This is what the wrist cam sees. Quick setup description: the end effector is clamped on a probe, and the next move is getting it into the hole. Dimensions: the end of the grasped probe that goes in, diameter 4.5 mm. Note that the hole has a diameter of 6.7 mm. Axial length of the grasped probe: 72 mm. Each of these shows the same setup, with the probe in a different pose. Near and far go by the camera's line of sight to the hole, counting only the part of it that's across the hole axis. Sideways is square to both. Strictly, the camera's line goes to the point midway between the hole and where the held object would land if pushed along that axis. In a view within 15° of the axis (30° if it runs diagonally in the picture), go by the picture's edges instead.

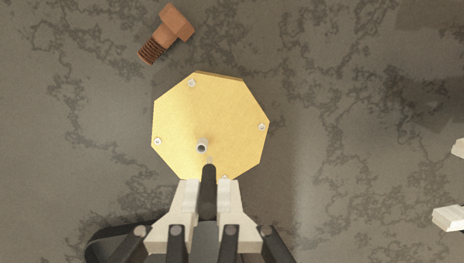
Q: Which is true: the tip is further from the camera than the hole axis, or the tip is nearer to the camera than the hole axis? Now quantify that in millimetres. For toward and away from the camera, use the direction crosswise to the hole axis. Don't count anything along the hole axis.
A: 7.8 mm nearer

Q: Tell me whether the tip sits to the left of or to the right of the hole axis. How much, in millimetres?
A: 7.9 mm right

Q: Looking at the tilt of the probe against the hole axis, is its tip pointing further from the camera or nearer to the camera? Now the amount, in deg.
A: 5.3° further

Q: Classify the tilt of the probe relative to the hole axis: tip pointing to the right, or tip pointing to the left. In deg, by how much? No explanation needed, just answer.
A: 2.4° left
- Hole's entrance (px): [201, 148]

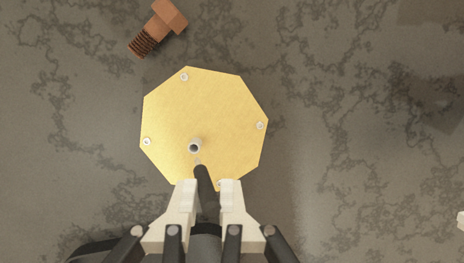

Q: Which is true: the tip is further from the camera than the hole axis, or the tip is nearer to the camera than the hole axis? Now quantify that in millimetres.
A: 1.7 mm further

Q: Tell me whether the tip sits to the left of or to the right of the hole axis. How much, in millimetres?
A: 4.3 mm right

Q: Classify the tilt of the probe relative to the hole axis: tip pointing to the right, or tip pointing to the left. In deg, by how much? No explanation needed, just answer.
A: 12.7° left
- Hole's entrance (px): [193, 148]

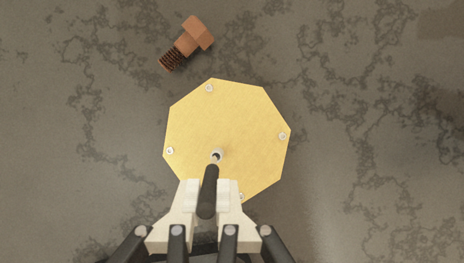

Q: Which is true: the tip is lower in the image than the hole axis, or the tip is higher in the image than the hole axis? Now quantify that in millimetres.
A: 2.6 mm higher

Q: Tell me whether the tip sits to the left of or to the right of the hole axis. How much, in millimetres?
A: 0.1 mm left

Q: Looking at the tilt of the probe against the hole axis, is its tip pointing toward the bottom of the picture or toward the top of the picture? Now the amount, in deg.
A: 8.6° up

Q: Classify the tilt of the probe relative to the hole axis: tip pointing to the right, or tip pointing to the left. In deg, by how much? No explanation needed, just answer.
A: 3.7° left
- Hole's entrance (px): [216, 157]

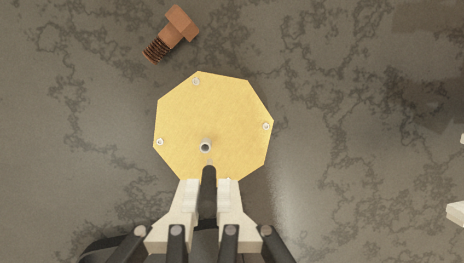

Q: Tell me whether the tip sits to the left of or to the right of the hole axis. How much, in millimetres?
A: 5.5 mm right

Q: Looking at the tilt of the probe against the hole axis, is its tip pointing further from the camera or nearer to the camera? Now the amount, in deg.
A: 2.1° further

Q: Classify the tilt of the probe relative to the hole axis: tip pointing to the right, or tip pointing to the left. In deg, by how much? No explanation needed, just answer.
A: 2.3° left
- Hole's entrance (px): [205, 147]

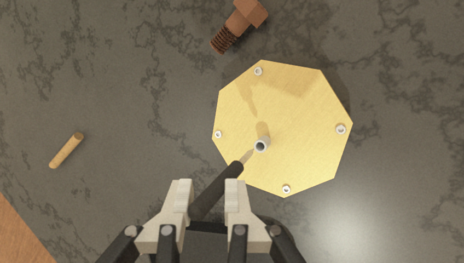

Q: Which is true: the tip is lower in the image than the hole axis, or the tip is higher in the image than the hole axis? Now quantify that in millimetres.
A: 0.2 mm higher

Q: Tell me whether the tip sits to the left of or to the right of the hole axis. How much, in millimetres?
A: 2.3 mm left

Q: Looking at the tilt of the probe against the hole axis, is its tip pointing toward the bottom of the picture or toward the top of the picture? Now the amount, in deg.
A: 10.3° up

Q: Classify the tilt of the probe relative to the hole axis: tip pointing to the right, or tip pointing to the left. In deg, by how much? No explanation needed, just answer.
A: 5.6° right
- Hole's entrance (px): [259, 146]

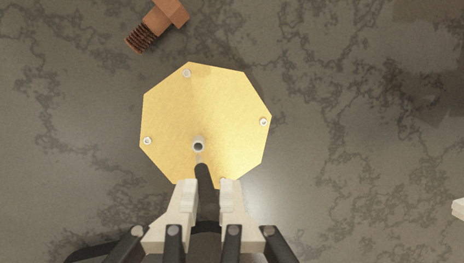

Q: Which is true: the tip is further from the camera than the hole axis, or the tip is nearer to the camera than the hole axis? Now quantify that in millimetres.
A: 3.5 mm further

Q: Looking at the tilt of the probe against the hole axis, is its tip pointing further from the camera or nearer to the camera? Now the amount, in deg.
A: 0.0°

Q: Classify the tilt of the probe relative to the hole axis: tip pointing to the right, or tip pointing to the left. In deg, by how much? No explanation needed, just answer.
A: 7.9° left
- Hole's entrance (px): [198, 146]

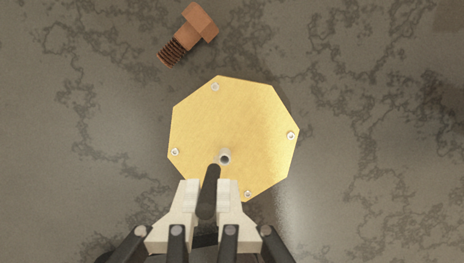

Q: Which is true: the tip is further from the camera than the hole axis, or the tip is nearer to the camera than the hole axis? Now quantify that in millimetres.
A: 4.5 mm nearer

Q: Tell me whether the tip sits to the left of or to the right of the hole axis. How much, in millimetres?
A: 5.9 mm left

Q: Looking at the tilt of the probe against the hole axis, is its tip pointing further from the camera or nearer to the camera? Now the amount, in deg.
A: 0.8° nearer

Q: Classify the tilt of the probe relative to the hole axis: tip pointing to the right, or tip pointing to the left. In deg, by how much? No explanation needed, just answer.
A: 1.5° right
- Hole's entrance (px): [224, 159]

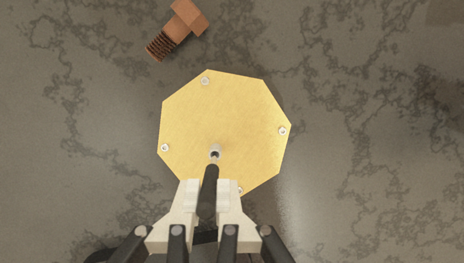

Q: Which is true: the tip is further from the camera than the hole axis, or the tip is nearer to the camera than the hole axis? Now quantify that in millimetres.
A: 0.0 mm

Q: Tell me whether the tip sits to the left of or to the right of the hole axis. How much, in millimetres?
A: 0.0 mm

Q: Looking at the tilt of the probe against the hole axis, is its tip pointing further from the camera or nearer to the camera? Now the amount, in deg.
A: 0.0°

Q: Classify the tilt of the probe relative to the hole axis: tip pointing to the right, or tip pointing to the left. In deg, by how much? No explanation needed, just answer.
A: 0.0°
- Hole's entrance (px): [214, 155]
